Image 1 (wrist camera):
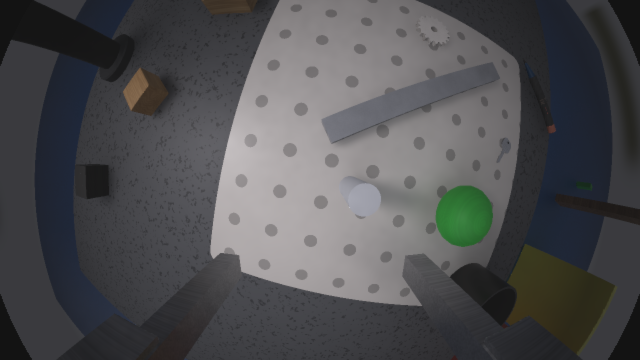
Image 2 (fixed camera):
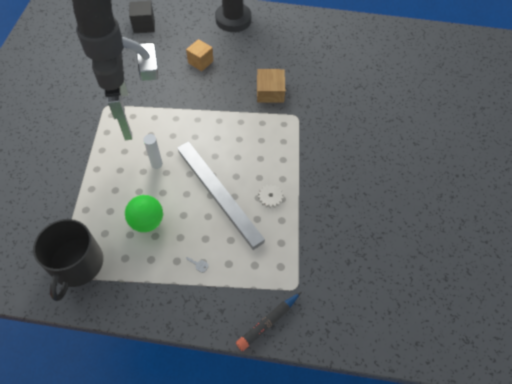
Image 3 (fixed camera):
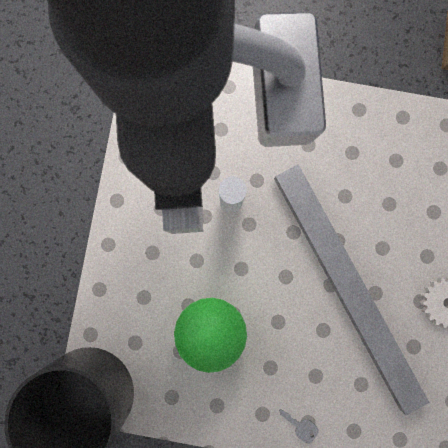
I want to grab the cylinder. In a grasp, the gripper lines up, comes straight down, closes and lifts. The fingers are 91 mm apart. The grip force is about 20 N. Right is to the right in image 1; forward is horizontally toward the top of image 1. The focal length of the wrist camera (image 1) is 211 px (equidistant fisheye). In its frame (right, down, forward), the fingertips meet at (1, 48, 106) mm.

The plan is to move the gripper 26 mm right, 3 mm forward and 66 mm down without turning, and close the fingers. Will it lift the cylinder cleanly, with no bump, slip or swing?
No

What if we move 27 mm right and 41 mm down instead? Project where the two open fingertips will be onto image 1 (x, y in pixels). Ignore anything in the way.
(297, 241) and (416, 238)

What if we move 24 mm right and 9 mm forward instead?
(280, 254) and (440, 247)

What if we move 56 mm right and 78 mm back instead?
(336, 357) and (449, 338)

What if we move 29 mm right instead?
(291, 268) and (445, 259)
